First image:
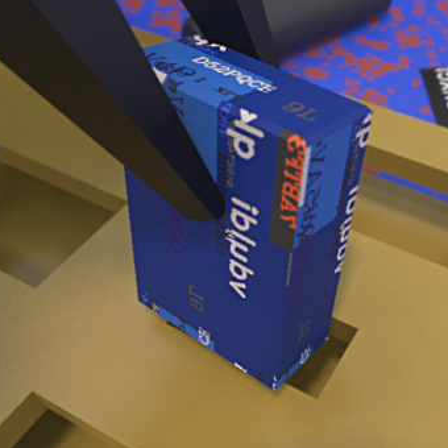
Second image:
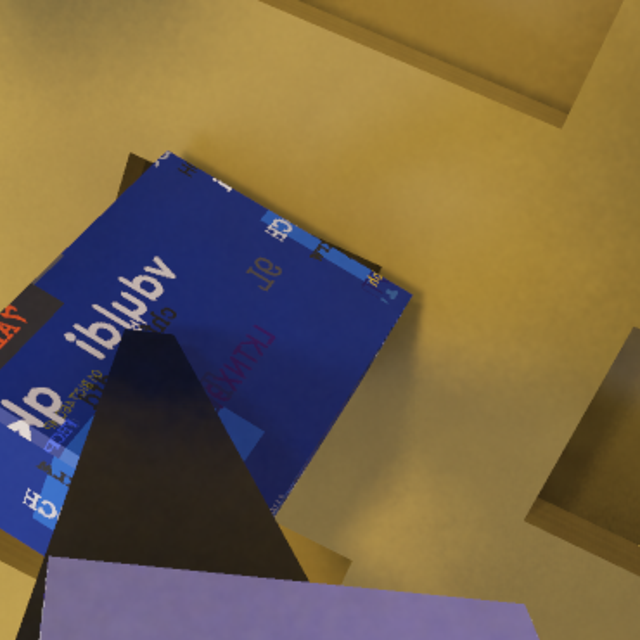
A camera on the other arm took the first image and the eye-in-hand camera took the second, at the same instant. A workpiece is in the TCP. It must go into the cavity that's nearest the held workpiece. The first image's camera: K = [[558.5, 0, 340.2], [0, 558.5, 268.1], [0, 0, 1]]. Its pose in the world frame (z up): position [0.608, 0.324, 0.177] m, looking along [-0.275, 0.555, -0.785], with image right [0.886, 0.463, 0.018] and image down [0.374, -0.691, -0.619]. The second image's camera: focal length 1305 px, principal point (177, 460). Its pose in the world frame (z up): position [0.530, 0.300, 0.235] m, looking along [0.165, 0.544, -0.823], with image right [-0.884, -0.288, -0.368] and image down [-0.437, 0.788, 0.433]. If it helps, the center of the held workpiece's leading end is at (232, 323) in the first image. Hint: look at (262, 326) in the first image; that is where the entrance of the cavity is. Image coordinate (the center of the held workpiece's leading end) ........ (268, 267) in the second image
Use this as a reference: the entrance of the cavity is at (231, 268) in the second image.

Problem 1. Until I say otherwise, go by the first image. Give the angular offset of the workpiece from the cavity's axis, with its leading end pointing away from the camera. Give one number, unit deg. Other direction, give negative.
-9

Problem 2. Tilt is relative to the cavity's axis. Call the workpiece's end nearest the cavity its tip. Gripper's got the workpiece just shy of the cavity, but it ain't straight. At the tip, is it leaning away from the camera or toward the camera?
Toward

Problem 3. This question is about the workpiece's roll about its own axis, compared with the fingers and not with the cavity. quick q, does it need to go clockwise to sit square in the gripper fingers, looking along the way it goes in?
no

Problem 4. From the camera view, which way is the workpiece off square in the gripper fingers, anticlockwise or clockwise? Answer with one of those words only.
clockwise

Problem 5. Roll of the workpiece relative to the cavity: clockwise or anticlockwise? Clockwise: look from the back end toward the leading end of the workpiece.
Clockwise

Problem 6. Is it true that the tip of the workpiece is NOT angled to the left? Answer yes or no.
no
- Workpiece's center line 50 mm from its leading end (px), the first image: (242, 100)
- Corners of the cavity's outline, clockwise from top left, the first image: (216, 264), (358, 328), (317, 399), (165, 323)
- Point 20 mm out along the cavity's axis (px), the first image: (252, 269)
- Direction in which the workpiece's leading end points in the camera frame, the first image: [-0.15, 0.76, 0.63]
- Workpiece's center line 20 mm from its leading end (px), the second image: (202, 349)
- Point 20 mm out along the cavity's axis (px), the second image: (178, 319)
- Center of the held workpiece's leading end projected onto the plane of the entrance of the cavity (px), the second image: (273, 262)
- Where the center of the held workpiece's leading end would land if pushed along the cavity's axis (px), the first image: (233, 328)
